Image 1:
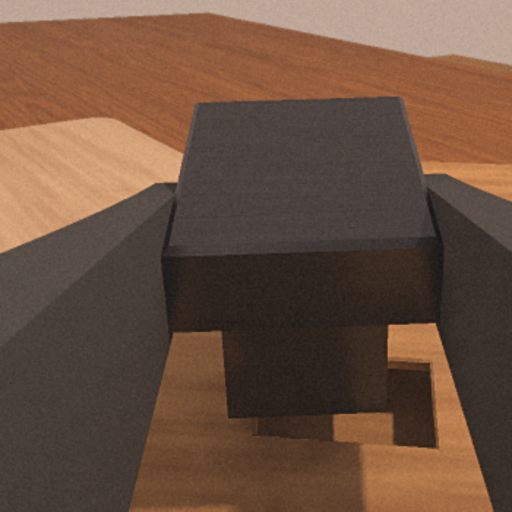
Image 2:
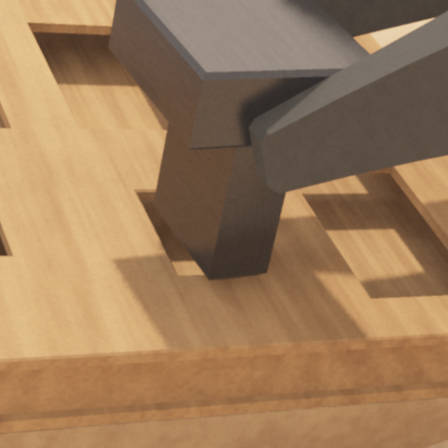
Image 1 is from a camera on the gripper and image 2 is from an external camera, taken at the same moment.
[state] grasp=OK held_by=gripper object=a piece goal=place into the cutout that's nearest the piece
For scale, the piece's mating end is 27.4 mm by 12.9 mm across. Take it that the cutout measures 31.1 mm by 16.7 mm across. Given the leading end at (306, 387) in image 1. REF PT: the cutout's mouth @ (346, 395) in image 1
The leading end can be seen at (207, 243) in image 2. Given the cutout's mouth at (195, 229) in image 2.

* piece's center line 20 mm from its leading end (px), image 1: (304, 301)
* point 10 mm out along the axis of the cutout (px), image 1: (346, 354)
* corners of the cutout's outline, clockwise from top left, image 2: (136, 190), (210, 189), (258, 271), (179, 274)
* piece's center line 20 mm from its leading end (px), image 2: (225, 157)
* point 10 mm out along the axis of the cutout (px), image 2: (204, 188)
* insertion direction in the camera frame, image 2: [-0.24, 0.83, 0.51]
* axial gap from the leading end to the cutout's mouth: 2 mm
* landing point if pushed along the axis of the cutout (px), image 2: (206, 249)
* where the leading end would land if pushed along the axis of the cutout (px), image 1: (306, 393)
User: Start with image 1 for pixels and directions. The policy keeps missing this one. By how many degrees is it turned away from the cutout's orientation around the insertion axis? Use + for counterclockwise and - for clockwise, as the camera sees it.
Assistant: 7°
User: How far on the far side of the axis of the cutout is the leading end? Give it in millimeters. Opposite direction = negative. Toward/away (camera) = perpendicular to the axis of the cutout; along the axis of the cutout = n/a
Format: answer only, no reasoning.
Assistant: +1
